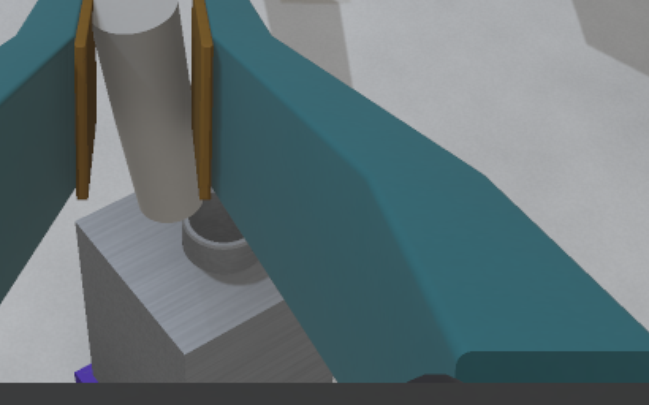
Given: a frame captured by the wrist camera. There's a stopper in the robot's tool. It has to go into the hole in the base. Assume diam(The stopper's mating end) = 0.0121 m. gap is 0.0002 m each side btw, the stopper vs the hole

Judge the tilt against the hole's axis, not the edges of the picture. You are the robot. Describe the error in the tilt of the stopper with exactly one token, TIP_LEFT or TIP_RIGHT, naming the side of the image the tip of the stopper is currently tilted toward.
TIP_RIGHT
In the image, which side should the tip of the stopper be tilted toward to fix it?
Left
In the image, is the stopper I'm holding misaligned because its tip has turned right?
Yes
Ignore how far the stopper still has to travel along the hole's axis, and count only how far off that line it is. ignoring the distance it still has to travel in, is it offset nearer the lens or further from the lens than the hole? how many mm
nearer the lens, 14.0 mm
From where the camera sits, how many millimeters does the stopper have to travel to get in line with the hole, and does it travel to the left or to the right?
8.7 mm, to the right
